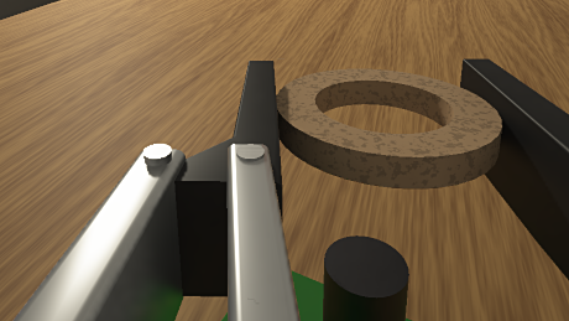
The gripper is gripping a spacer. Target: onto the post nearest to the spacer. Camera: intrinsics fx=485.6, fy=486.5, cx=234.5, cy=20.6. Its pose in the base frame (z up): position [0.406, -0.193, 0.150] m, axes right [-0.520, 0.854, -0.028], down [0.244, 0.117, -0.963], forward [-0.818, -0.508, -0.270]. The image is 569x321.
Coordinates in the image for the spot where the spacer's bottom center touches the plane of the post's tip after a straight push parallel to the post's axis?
(374, 234)
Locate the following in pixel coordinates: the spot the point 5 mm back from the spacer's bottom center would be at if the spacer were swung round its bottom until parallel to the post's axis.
(381, 110)
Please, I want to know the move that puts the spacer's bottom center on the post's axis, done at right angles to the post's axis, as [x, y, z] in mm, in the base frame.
[10.6, 1.1, 0.0]
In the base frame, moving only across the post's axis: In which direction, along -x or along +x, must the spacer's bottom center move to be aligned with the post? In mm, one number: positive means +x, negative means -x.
+10.6
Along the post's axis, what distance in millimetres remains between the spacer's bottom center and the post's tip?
28.5 mm
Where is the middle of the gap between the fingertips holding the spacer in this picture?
(365, 99)
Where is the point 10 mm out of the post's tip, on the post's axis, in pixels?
(367, 227)
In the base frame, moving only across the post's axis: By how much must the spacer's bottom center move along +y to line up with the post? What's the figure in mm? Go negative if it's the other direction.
+1.1
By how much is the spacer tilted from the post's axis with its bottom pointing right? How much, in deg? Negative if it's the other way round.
0
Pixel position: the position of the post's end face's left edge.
(324, 256)
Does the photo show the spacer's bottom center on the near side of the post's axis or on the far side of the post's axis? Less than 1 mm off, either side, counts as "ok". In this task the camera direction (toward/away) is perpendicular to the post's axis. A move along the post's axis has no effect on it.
Far side
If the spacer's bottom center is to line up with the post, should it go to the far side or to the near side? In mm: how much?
10.5 mm to the near side
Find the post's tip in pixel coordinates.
(365, 264)
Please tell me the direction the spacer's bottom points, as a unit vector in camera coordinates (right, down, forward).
[0.01, 0.97, 0.23]
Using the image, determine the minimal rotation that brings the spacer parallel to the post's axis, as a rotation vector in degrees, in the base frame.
[0, 2, 0]
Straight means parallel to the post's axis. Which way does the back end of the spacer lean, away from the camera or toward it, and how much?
Away from the camera, 2 degrees.
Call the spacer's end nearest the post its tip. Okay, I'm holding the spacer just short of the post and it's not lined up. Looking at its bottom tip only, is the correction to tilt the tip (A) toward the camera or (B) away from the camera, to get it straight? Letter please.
B
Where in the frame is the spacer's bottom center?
(380, 130)
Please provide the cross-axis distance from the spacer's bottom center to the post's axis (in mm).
10.6
